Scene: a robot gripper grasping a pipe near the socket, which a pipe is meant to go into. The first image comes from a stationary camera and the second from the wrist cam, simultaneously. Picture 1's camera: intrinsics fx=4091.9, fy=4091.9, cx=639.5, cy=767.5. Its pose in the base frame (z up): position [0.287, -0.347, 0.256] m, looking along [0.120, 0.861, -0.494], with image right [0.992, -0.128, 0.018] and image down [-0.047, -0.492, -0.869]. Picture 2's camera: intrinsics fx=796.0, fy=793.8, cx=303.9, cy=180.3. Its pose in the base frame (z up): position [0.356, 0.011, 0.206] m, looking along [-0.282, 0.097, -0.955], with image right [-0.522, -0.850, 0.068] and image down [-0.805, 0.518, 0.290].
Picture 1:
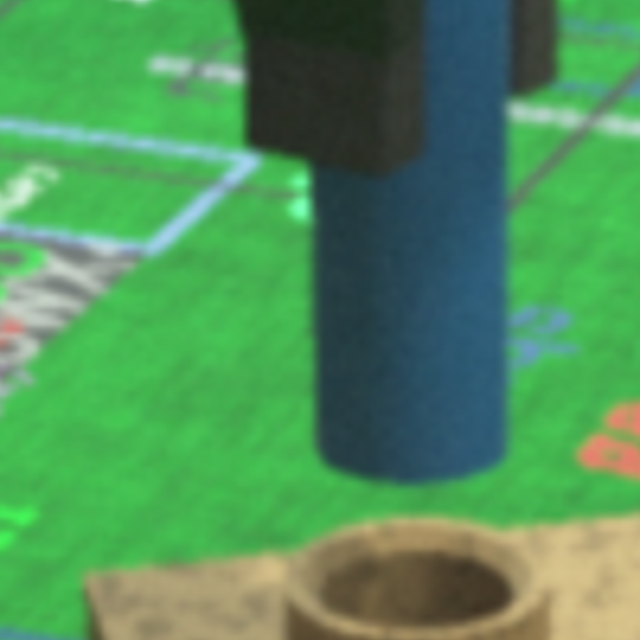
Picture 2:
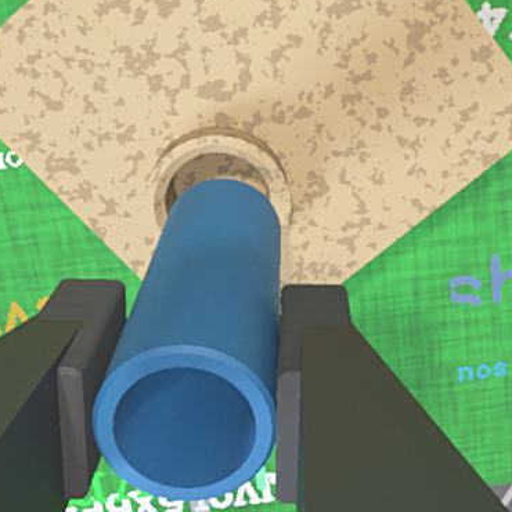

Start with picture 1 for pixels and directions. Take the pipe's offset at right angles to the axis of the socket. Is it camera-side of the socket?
Yes.
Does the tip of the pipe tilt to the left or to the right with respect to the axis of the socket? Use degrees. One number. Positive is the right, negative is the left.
0
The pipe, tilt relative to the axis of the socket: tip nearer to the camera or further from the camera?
Nearer
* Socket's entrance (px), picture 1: [416, 577]
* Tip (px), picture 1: [412, 448]
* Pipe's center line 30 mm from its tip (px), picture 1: [408, 173]
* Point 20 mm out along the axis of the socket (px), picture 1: [415, 406]
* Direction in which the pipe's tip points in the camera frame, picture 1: [-0.01, 0.90, 0.45]
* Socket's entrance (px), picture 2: [217, 206]
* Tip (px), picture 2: [223, 232]
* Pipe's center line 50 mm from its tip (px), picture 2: [191, 394]
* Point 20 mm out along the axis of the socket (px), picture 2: [213, 243]
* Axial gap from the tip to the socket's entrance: 0.016 m
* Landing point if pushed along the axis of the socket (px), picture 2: [225, 203]
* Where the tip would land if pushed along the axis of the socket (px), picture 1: [413, 584]
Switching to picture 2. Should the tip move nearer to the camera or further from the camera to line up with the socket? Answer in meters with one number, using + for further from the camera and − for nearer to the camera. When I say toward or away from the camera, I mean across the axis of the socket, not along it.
0.001
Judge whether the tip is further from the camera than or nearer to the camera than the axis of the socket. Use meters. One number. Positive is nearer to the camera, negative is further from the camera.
0.001
